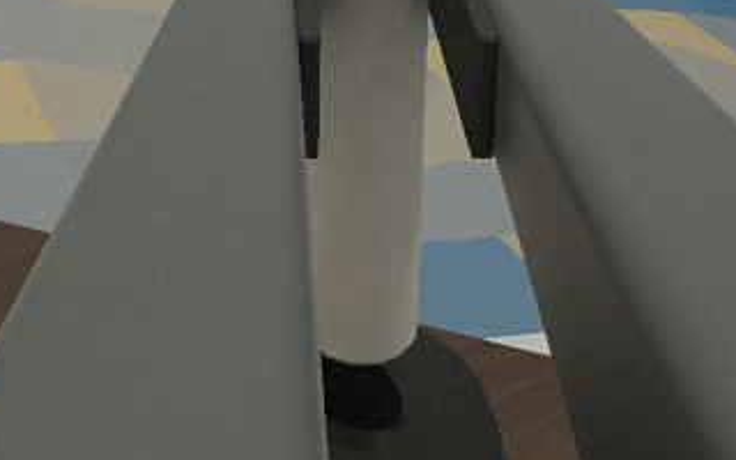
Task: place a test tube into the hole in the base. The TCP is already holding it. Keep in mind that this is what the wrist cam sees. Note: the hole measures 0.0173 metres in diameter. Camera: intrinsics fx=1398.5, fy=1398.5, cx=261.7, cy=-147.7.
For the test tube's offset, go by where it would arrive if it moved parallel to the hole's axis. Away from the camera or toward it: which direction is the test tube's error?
Away from the camera.
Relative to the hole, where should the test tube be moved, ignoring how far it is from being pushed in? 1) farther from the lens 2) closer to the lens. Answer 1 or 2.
2
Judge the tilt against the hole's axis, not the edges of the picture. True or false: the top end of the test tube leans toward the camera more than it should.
True
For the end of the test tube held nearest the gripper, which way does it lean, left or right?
left
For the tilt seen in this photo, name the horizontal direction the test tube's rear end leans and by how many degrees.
Left, 20°
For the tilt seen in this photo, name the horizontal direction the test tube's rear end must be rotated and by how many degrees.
Right, 20°
